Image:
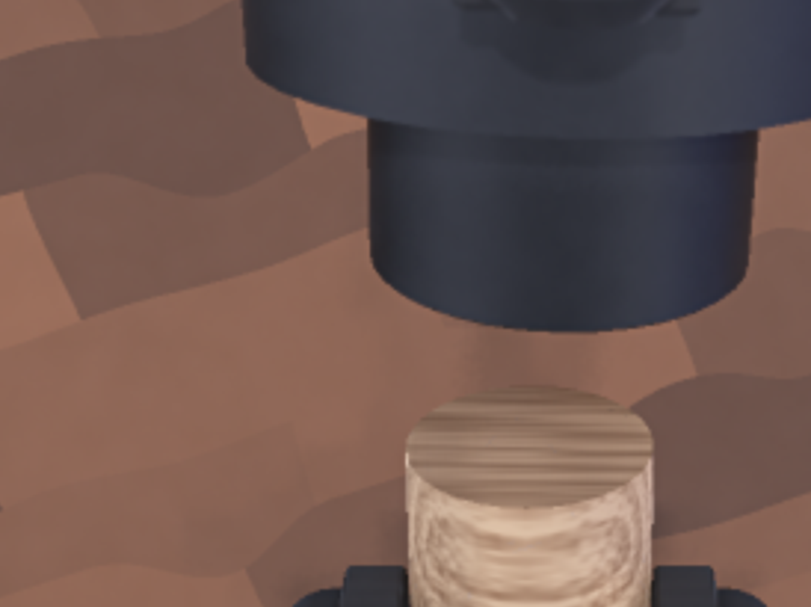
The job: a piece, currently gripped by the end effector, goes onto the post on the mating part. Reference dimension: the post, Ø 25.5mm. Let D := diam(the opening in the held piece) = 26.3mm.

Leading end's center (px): [559, 248]
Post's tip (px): [530, 440]
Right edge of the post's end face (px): [652, 439]
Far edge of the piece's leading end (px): [557, 186]
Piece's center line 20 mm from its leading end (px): [565, 44]
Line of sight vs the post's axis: 61.8 degrees
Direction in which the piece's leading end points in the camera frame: [-0.03, 0.96, 0.27]
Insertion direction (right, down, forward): [0.00, 0.98, 0.21]
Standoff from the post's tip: 0.0221 m
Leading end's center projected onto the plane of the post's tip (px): [559, 458]
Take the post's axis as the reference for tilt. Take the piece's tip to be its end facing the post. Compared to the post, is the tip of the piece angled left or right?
Left.
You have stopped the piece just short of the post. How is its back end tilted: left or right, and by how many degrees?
Right, 1.5°
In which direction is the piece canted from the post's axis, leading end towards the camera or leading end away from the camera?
Away
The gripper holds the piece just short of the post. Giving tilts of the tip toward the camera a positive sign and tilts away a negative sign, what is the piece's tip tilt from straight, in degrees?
-3.8°
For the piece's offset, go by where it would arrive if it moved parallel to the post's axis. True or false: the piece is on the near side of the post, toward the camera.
True
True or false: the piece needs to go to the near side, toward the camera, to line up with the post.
False
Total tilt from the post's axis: 4.1 degrees
